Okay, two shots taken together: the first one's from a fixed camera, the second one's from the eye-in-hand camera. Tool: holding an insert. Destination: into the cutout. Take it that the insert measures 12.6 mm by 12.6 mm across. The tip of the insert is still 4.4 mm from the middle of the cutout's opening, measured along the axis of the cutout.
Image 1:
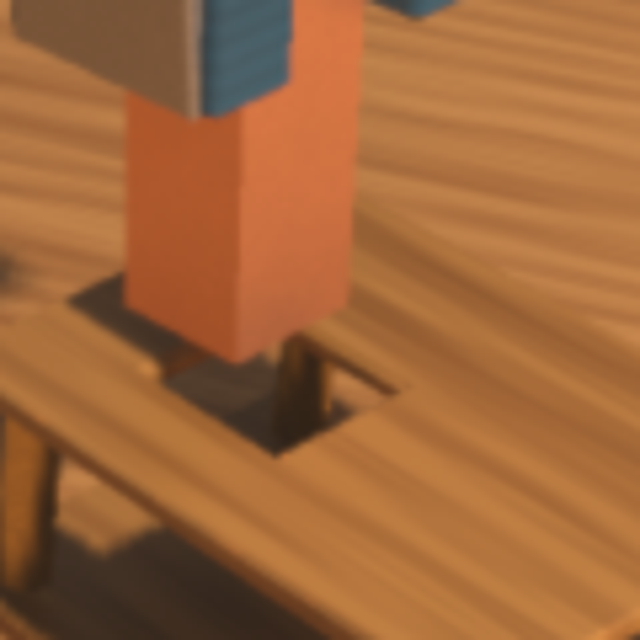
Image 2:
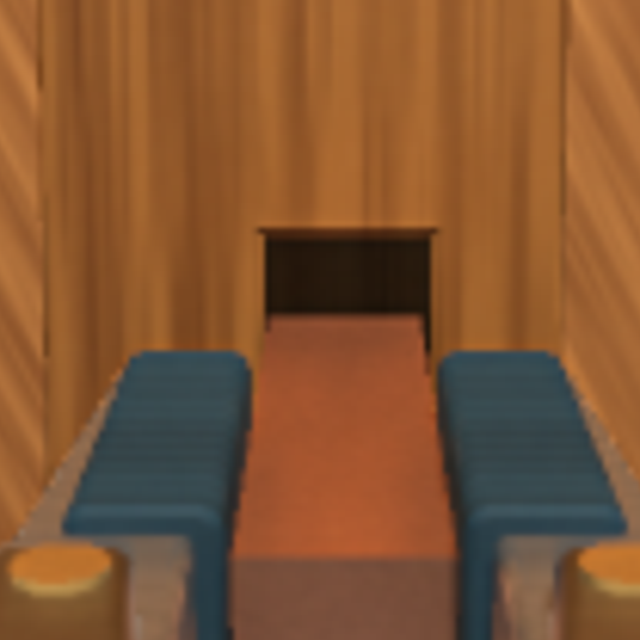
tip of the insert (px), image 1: (235, 304)
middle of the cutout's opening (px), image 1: (274, 377)
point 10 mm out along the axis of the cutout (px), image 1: (286, 274)
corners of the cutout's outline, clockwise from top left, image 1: (147, 369), (272, 306), (402, 384), (275, 451)
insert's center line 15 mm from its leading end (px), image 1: (240, 143)
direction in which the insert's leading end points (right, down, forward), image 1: [0.11, 0.80, 0.59]
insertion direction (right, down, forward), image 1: [0.05, 0.78, 0.63]
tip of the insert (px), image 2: (344, 389)
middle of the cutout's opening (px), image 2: (346, 319)
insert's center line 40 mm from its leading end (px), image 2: (344, 591)
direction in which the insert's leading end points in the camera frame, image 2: [0.00, -0.21, 0.98]
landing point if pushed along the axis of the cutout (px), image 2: (345, 377)
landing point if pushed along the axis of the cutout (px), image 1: (230, 348)
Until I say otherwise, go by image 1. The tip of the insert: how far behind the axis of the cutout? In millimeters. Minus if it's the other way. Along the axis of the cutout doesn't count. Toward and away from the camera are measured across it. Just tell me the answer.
3
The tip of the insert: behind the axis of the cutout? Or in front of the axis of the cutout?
behind
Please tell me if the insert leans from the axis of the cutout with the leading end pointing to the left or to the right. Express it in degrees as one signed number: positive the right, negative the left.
4
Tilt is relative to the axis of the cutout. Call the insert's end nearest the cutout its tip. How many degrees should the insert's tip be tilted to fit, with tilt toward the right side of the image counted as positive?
-4°
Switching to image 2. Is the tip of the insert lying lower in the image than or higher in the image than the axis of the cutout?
lower
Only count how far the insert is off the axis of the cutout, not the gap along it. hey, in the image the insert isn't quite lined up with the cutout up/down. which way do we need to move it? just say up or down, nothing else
up
